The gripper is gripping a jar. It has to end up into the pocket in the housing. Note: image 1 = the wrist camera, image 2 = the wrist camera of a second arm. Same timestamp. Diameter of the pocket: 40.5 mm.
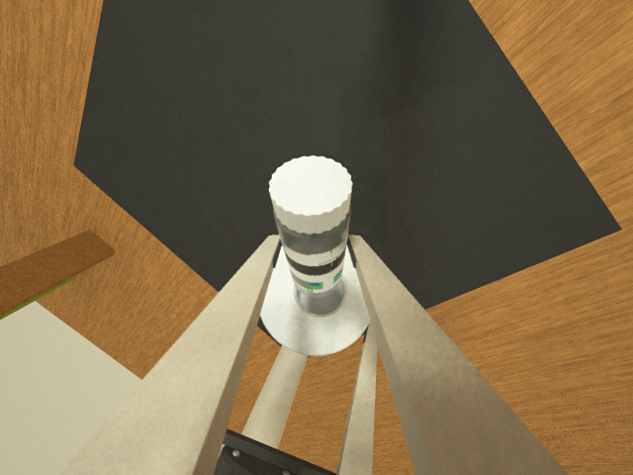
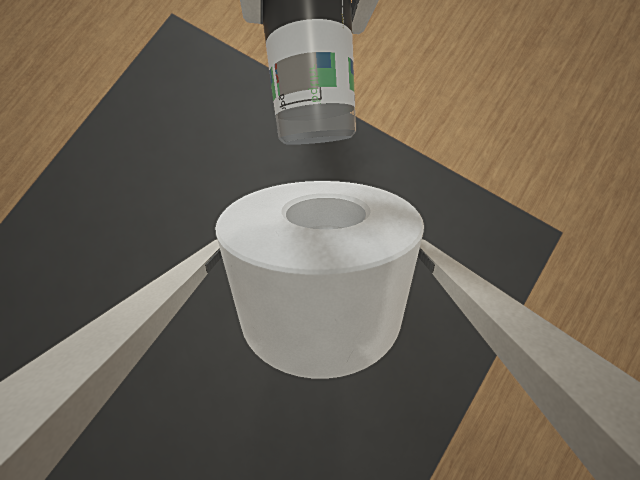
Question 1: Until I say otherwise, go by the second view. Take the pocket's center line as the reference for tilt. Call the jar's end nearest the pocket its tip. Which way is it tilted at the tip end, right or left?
right
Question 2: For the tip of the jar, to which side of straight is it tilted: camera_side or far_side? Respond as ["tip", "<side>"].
["tip", "camera_side"]
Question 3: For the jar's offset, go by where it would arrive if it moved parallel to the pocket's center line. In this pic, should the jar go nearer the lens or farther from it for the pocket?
Nearer
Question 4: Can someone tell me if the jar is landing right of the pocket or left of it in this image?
It's landing left of it.
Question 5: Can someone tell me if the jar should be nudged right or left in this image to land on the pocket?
It should be nudged right.
